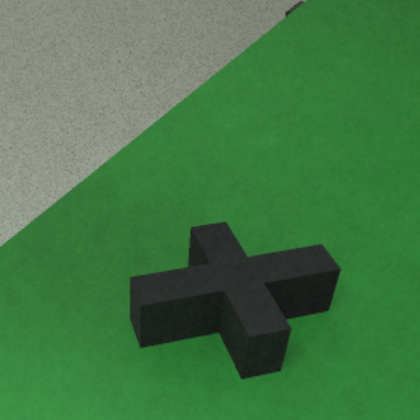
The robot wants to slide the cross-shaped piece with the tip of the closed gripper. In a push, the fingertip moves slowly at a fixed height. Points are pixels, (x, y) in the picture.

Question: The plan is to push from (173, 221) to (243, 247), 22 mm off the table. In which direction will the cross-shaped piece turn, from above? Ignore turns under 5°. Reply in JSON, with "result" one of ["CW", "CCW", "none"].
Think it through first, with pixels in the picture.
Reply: In the picture, it goes mostly right.
The center of mass is at (233, 294). Projected to the push's height, it's at (234, 288).
The push's line passes above the center of mass.
Pushing right, above the center of mass, turns it clockwise.
Answer: {"result": "CW"}
